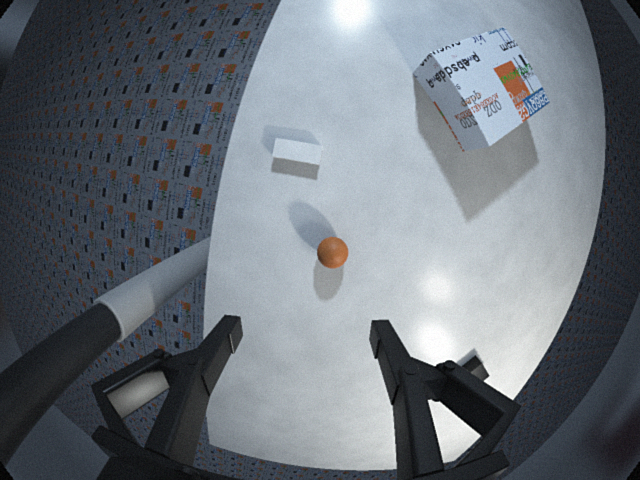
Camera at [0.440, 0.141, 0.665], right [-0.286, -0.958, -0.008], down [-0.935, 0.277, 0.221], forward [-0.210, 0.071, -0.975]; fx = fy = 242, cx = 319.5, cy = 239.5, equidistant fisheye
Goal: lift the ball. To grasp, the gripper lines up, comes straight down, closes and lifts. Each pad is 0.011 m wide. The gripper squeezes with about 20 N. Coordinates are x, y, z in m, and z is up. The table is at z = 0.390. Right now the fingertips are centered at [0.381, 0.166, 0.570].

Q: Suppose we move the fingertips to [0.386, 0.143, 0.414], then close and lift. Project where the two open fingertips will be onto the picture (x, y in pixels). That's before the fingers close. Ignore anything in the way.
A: [305, 235] and [362, 236]

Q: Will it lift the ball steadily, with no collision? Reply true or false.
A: false

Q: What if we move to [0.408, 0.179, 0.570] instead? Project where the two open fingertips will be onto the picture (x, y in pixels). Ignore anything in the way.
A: [197, 280] and [329, 286]

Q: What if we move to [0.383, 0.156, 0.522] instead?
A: [276, 280] and [371, 281]

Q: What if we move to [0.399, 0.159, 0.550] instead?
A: [252, 274] and [369, 276]

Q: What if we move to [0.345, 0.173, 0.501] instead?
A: [277, 318] and [355, 320]
